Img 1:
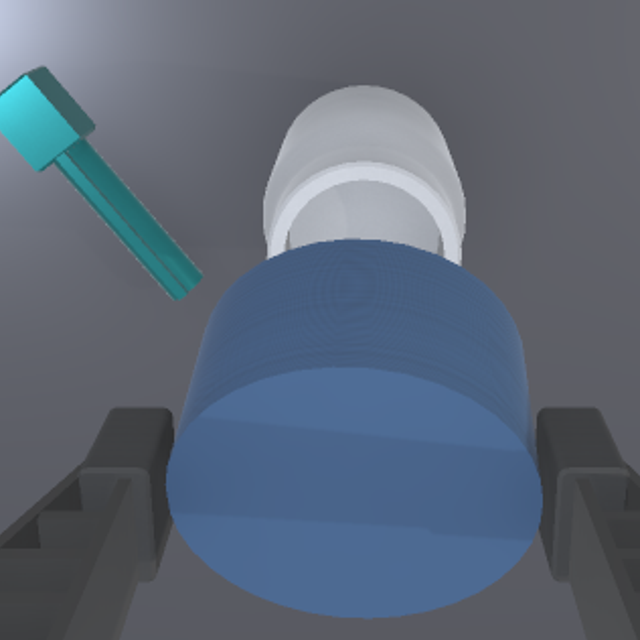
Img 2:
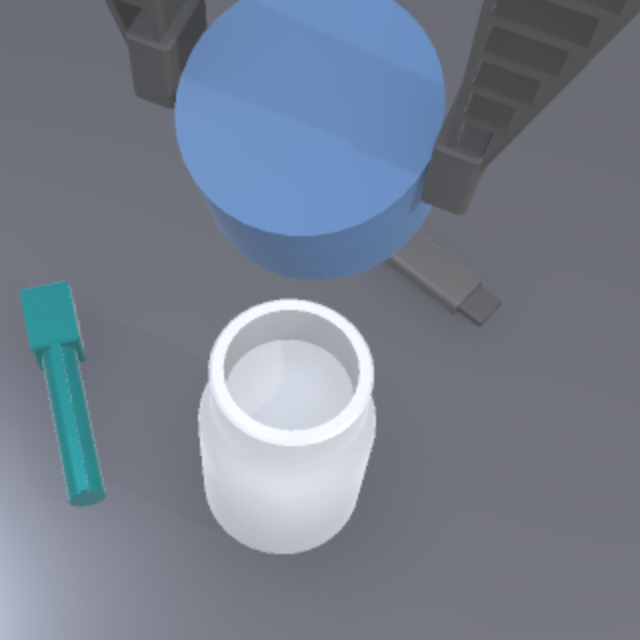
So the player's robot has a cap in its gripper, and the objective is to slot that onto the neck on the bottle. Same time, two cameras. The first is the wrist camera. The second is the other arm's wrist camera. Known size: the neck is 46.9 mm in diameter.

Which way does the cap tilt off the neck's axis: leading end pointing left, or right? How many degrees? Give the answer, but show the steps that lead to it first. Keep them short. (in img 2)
Leading end at [321, 165]
20 mm back along its center line: [311, 121]
If it were straight, that would be at [327, 97]
The difference has a component of 14.1 px left
At about 5.11 px/mm, that's 14.1 / 5.11 = 2.8 mm
Its tail end leans asin(2.8 / 20) = 8° that way, so its leading end points right
Answer: Right, 8°
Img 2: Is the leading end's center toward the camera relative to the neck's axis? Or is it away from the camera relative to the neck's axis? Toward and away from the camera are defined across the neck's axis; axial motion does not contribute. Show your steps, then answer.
Img 2: leading end at [321, 165], neck at [291, 368]
Img 1: leading end at [362, 368], neck at [364, 257]
Let g be the gap along the axis, d the offset away from img 2's camera, and s the offset to the right in img 2
s ≈ 2.4 mm
In img 2 it looks 43.8 mm out along the axis: 0.48 g + 0.88 d - 0.01 s = 43.8
In img 1 it looks 17.5 mm out along the axis: 0.33 g - 0.9 d - 0.29 s = 17.5
Solving: g = 76.8 mm, d = 7.9 mm
Answer: Away
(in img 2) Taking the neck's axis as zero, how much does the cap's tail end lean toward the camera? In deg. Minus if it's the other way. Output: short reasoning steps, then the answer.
Leading end at [321, 165]
20 mm back along its center line: [311, 121]
If it were straight, that would be at [327, 97]
The difference has a component of 22.0 px toward the camera
At about 4.02 px/mm, that's 22.0 / 4.02 = 5.5 mm
Its tail end leans asin(5.5 / 20) = 16° that way, so its leading end points away from the camera
Answer: 16
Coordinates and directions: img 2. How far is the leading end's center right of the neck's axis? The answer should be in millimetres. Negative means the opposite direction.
2.4
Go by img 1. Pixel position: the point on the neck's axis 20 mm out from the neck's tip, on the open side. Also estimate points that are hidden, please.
[364, 288]
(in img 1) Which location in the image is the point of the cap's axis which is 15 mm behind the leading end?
[357, 440]
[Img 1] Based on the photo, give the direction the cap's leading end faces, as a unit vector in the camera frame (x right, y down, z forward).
[0.05, -0.55, 0.84]
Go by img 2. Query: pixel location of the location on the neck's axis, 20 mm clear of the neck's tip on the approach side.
[294, 332]
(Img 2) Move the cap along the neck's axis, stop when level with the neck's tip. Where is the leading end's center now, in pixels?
[302, 343]
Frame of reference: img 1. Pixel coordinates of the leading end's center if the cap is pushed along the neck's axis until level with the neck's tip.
[363, 223]
